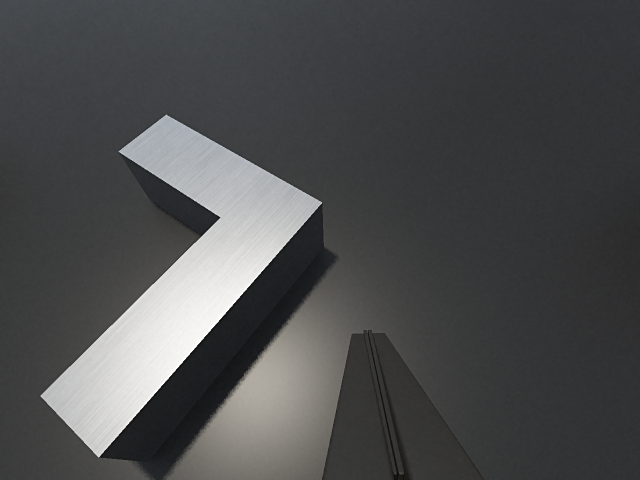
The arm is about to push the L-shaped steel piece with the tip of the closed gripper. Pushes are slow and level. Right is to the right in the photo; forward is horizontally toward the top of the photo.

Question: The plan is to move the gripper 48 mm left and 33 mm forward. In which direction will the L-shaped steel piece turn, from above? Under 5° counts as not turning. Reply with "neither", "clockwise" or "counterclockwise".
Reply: neither
